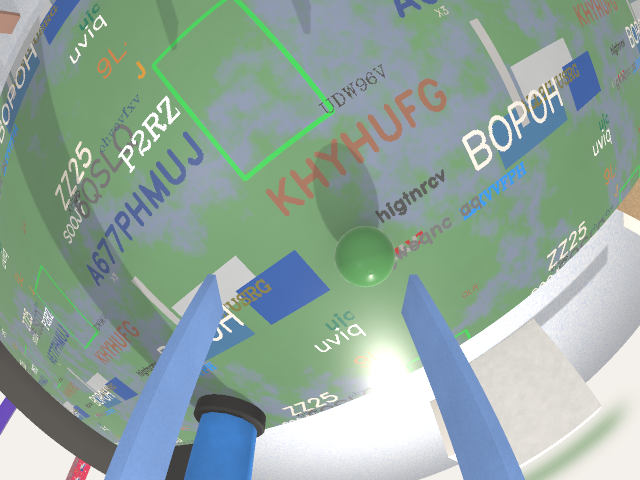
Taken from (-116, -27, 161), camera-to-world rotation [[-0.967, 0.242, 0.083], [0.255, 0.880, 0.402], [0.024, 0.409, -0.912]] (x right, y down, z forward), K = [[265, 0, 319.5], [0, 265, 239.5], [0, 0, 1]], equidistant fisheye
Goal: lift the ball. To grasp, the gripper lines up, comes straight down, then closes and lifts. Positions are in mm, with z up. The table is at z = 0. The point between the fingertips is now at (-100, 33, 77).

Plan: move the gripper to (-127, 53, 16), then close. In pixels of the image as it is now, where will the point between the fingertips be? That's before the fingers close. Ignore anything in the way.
(364, 253)

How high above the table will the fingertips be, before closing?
16 mm

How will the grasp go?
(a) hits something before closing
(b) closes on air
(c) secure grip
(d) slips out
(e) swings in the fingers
c

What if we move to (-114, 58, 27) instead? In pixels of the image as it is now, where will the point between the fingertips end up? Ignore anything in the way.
(347, 274)

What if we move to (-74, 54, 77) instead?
(272, 344)

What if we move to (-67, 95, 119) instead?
(281, 461)
